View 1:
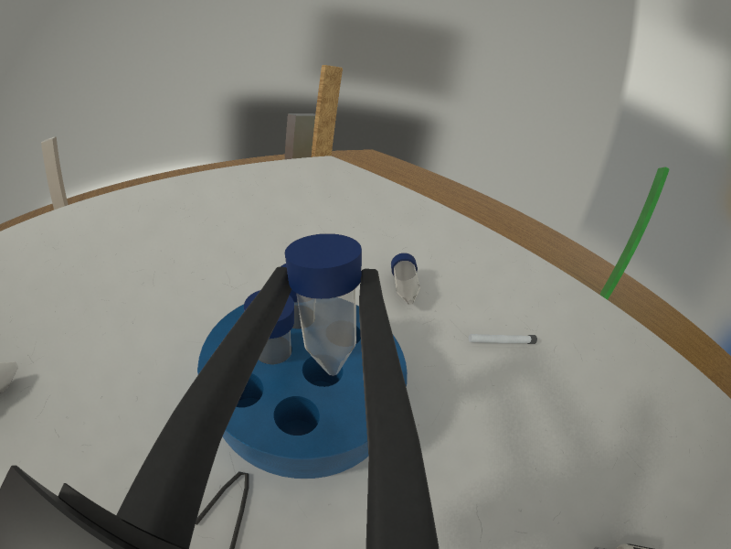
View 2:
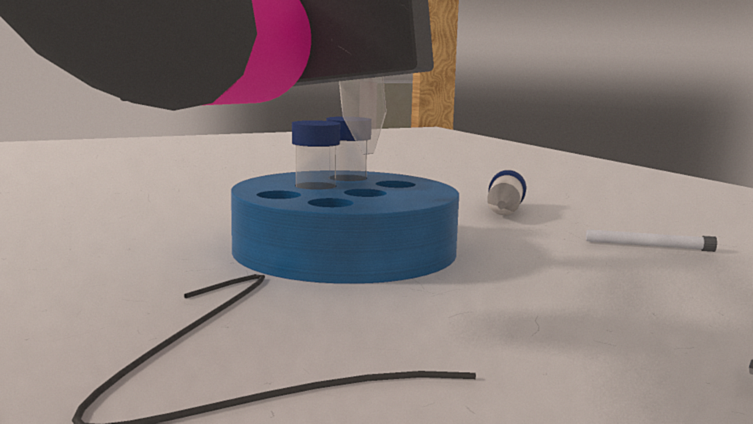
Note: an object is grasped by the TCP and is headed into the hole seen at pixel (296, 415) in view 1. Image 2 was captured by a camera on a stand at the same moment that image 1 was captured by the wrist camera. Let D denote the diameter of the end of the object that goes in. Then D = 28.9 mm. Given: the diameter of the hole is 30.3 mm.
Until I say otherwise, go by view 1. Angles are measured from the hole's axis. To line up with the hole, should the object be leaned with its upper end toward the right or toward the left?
Its upper end should be leaned toward the right.
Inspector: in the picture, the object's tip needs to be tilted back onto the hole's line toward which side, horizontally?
Left
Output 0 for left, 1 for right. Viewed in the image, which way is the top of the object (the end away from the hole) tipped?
0
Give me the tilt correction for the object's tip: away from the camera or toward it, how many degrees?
Away from the camera, 4°
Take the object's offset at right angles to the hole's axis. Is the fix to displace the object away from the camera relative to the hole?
No
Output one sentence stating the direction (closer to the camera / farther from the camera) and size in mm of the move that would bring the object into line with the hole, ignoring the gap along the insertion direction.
Move it 15.7 mm closer to the camera.
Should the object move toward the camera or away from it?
toward
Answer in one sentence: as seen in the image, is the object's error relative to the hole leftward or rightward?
Its error is rightward.
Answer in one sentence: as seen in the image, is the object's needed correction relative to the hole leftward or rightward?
Its needed correction is leftward.
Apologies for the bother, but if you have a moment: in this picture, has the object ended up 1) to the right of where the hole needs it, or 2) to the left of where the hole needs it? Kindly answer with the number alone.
1
